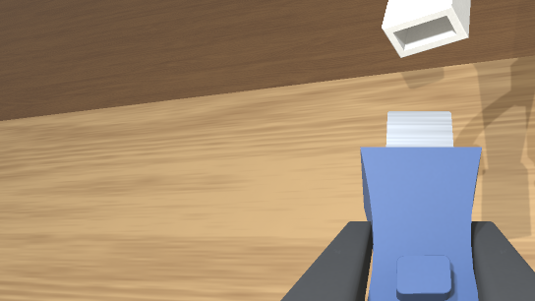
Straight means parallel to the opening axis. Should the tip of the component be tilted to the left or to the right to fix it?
The tip should be tilted to the right.
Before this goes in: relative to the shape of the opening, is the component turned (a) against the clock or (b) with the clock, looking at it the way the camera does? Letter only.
b
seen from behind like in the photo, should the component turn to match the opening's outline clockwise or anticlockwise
anticlockwise
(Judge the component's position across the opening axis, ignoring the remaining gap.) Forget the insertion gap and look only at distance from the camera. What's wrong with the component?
Too far from the camera.
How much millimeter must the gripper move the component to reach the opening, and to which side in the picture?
2 mm to the left
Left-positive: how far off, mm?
-2 mm
